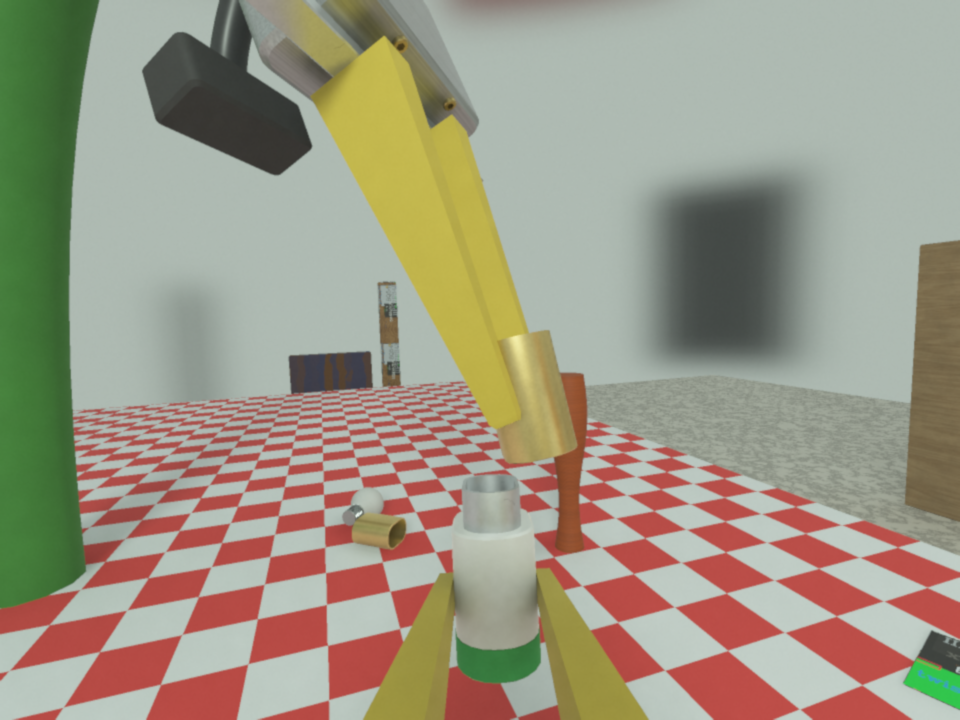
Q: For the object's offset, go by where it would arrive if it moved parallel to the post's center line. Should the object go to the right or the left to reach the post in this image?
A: The left
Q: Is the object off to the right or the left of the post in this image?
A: The right
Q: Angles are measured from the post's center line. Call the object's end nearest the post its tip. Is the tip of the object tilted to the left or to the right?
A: The tip is tilted to the right.
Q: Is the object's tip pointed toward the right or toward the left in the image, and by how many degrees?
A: Toward the right, 10°
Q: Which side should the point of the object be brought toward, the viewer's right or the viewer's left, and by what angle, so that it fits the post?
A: The viewer's left, 10°
